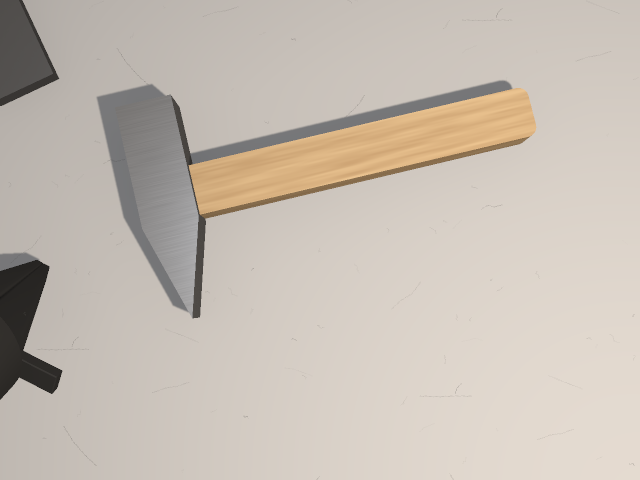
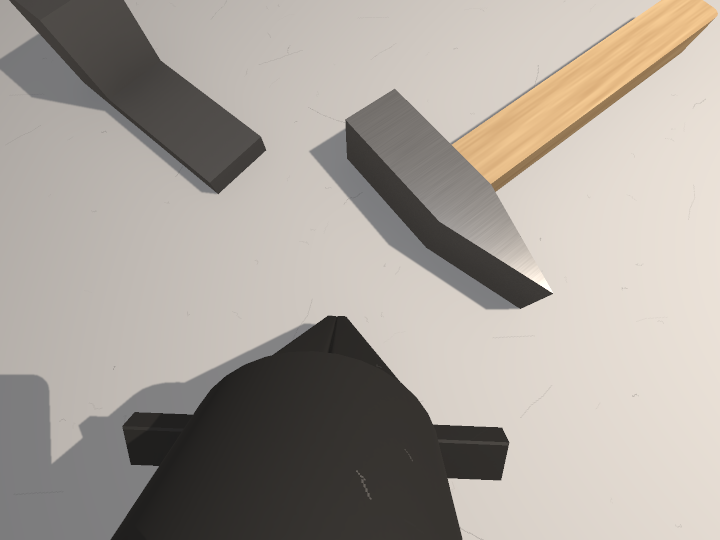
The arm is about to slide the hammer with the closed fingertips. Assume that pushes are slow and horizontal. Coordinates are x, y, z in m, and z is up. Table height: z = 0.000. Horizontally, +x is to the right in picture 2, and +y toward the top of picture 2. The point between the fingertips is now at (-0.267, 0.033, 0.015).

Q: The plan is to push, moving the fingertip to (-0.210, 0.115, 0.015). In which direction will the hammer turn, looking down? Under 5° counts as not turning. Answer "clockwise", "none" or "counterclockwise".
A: none

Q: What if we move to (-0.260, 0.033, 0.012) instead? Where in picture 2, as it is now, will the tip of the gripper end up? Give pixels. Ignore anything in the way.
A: (352, 327)
